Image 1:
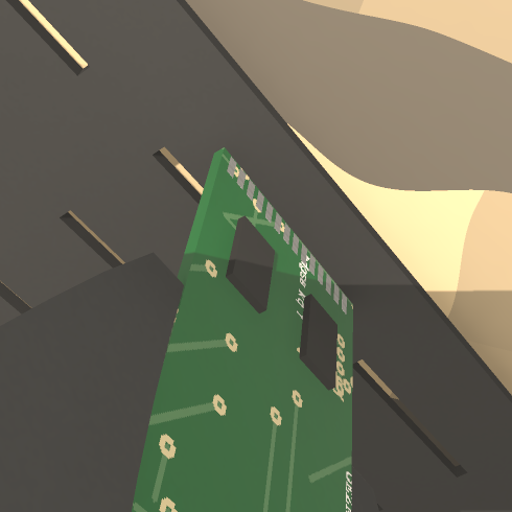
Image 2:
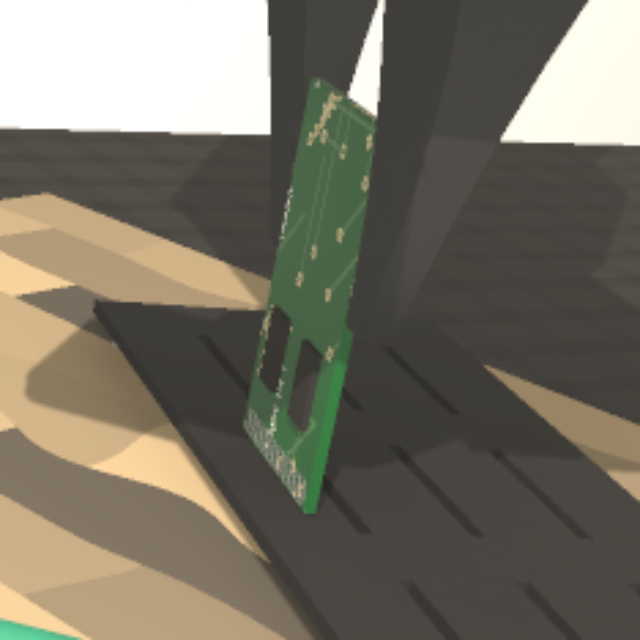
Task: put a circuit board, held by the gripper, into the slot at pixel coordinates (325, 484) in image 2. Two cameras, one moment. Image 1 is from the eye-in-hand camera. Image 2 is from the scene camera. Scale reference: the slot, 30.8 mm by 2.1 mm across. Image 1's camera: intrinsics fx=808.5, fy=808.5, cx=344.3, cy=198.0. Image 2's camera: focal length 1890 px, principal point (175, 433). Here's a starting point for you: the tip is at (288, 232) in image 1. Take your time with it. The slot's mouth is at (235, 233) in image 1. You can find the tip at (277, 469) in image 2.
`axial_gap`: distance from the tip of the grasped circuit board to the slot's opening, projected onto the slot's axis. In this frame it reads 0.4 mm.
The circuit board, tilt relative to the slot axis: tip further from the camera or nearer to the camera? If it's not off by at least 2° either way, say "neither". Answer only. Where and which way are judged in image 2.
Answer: neither

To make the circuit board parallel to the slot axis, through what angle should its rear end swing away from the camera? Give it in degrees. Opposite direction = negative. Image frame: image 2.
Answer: -1

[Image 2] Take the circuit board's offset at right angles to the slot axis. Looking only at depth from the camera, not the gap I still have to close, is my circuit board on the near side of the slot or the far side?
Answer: It's on the far side.

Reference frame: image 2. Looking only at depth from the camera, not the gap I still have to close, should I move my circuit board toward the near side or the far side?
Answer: Toward the near side.

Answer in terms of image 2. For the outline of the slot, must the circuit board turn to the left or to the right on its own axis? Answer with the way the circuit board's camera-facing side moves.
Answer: Right

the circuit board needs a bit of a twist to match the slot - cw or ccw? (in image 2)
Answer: ccw
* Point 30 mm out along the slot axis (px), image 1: (197, 397)
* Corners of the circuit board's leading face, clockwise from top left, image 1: (214, 152), (224, 146), (353, 303), (343, 308)
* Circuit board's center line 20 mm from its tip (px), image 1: (275, 335)
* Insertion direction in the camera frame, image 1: [0.02, -0.53, 0.85]
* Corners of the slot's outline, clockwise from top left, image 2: (282, 440), (295, 440), (373, 533), (359, 533)
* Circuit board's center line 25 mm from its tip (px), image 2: (311, 301)
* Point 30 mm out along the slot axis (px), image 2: (368, 282)
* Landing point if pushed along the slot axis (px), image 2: (276, 472)
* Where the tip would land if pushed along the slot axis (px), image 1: (288, 230)

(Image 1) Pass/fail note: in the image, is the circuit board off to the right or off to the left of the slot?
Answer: Off to the right

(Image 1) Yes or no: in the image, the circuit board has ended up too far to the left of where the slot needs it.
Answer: No
